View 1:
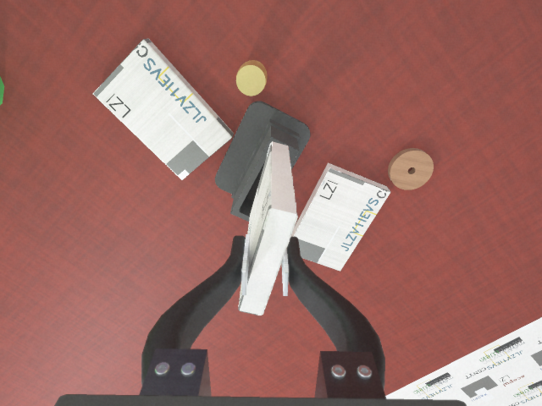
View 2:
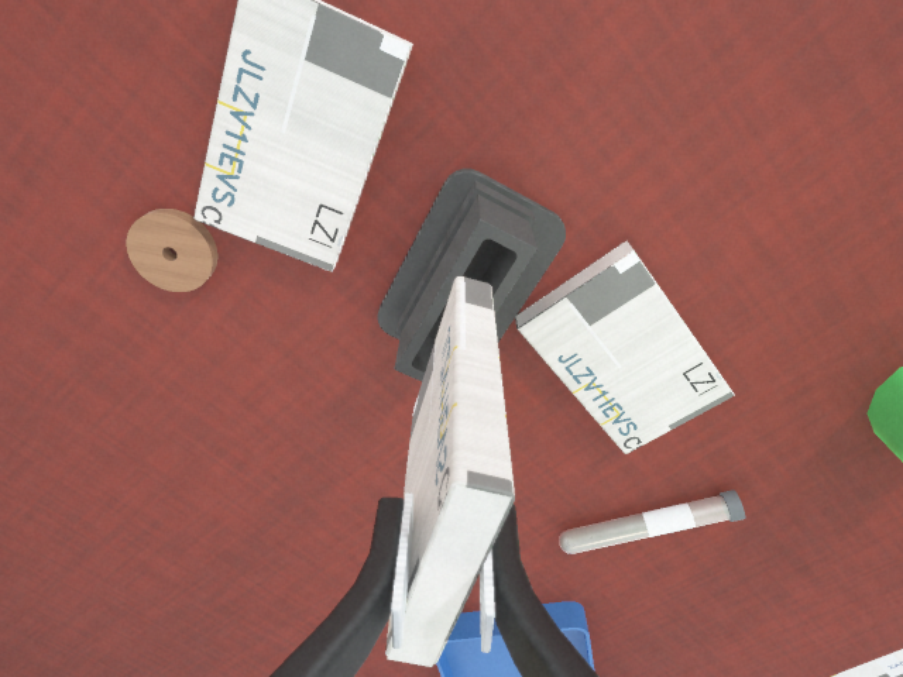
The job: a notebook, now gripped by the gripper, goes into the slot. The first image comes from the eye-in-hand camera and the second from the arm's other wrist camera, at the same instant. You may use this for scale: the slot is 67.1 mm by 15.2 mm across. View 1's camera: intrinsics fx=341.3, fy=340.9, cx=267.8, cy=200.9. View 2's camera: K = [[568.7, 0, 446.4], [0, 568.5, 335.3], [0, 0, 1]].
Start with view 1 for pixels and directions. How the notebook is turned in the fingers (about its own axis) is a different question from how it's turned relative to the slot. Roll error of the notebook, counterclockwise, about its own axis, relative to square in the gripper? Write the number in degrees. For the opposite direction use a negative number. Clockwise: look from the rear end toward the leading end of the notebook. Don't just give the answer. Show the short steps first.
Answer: Across its leading end, its midline runs from (259, 181) to (276, 185)
Square in the fingers, that would run from (259, 183) to (276, 183)
So it's rolled about 14° clockwise
So: -14
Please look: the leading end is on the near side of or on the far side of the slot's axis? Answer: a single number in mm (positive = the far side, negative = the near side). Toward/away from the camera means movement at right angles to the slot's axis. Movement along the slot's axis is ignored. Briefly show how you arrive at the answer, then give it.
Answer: View 1: leading end at (268, 183), slot at (263, 183)
View 2: leading end at (449, 353), slot at (461, 313)
Let g be the gap along the axis, d the offset away from view 1's camera, and s the offset to the right in view 1
s ≈ 4.0 mm
In view 1 it looks -0.5 mm out along the axis: 0.41 g + 0.91 d - 0.02 s = -0.5
In view 2 it looks 15.6 mm out along the axis: 0.46 g - 0.89 d - 0.06 s = 15.6
Solving: g = 17.9 mm, d = -8.5 mm
So: -8.5
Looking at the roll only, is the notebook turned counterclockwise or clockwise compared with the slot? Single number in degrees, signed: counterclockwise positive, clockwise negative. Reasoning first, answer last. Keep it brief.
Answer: Across its leading end, its midline runs from (259, 181) to (276, 185)
Matched to the slot, that would run from (260, 179) to (275, 187)
So it's rolled about 12° counterclockwise
So: +12
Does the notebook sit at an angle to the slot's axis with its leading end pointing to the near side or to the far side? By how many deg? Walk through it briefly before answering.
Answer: If it were straight, the notebook would be seen about 24° from end-on
It's seen about 24° from end-on
Its rear end leans 24 - 24 = 0°
So: 0°
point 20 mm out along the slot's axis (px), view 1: (262, 194)
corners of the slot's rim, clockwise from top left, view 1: (273, 145), (290, 153), (253, 218), (238, 211)
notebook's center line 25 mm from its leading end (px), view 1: (267, 197)
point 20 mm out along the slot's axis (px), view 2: (461, 337)
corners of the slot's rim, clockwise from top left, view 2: (485, 236), (519, 254), (440, 379), (409, 366)
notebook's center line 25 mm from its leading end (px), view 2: (448, 390)
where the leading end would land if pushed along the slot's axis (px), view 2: (450, 330)
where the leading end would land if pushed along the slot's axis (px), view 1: (268, 174)
